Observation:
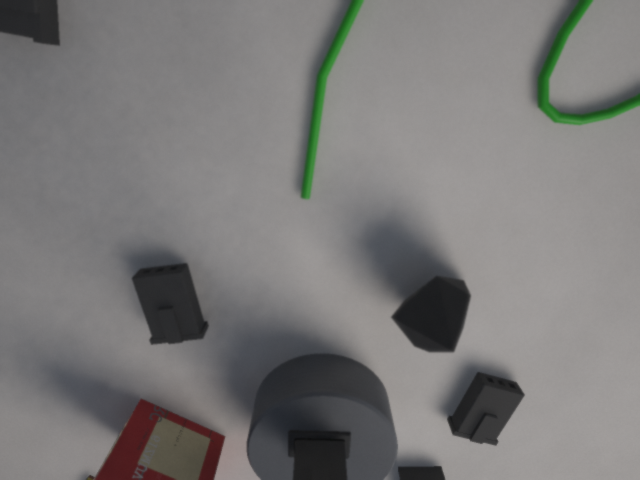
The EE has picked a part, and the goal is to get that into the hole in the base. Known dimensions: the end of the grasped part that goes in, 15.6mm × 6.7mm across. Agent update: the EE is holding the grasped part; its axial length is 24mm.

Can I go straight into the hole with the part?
Yes. It's lined up and straight, so push it straight in.
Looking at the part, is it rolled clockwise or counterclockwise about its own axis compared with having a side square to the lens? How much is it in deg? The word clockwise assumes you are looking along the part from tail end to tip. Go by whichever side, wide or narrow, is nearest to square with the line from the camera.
Clockwise, 2°
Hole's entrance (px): (319, 446)
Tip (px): (319, 447)
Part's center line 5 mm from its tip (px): (319, 461)
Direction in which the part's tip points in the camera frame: [0.00, -0.38, 0.93]
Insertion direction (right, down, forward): [0.00, -0.37, 0.93]
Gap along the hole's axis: 0.2 mm
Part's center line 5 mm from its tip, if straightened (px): (319, 461)
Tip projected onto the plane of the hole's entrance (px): (319, 447)
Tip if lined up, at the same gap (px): (319, 447)
